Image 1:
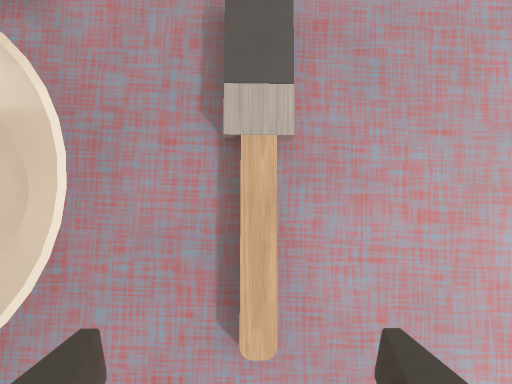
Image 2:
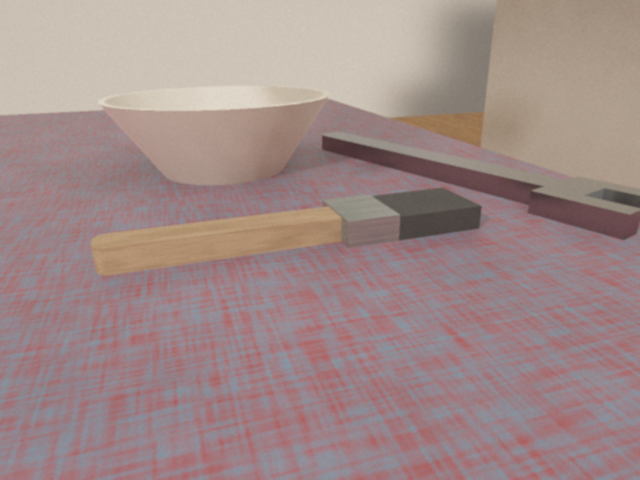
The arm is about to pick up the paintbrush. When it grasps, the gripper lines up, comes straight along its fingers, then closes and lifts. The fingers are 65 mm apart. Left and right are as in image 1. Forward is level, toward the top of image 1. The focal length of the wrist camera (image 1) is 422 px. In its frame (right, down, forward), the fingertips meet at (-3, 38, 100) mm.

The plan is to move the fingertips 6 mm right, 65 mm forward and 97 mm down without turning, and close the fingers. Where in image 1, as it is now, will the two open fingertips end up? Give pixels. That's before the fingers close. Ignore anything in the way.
(188, 153) and (323, 155)

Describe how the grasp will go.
The fingers miss it, and close on air.
